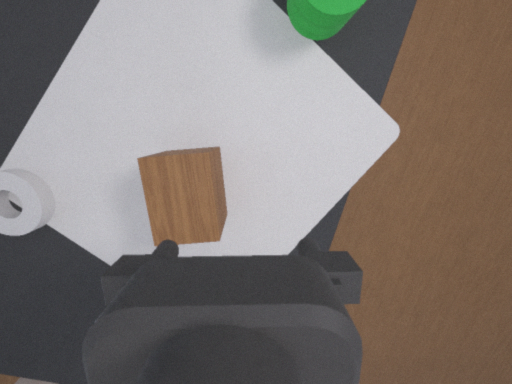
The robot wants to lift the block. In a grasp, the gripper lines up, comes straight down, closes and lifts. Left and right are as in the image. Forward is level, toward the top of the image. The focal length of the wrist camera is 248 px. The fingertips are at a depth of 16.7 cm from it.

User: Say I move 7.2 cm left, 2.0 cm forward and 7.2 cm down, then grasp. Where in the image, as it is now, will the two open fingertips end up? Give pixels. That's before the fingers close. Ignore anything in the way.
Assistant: (121, 194) and (206, 192)

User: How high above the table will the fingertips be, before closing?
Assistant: 5.2 cm

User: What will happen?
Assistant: A finger hits the block on the way in.
